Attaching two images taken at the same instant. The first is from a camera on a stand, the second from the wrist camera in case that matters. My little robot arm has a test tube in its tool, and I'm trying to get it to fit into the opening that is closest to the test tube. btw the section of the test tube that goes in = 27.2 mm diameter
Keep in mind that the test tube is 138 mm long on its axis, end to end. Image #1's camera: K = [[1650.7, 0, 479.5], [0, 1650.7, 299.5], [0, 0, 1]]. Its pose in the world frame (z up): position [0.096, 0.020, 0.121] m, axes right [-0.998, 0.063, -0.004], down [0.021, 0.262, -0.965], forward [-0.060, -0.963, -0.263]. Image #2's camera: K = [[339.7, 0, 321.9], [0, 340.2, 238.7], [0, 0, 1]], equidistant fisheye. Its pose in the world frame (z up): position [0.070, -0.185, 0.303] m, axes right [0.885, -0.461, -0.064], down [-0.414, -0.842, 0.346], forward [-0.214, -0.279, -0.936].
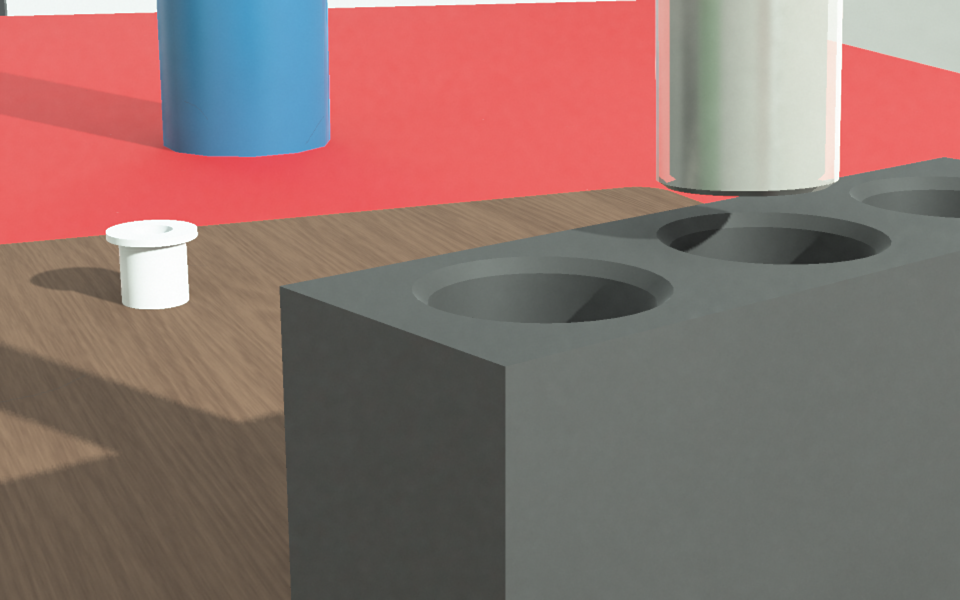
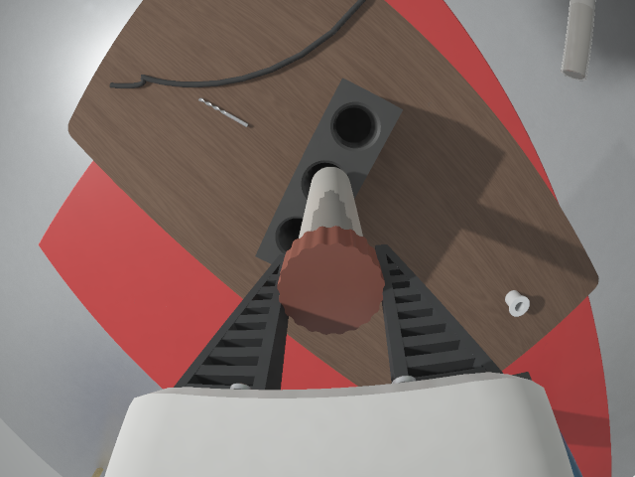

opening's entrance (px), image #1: (772, 236)
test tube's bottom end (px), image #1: (746, 184)
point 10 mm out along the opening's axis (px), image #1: (775, 171)
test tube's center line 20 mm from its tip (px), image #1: (747, 50)
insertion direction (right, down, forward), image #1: [0.00, 0.96, 0.26]
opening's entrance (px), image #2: (325, 184)
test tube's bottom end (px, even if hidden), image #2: (330, 185)
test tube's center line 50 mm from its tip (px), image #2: (330, 207)
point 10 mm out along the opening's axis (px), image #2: (324, 187)
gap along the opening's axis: 7.8 mm
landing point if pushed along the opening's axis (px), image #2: (331, 183)
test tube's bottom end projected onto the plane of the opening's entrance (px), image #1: (744, 235)

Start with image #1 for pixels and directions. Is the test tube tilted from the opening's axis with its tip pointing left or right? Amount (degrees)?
right, 2°

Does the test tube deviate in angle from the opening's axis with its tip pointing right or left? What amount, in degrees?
right, 2°

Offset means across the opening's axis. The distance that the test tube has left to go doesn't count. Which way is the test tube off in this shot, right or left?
It's off to the left.

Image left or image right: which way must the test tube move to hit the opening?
Image right

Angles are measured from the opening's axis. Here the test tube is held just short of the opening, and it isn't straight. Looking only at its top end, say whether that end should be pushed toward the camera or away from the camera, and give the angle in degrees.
Toward the camera, 3°

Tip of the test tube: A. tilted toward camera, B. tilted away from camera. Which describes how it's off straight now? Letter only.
A
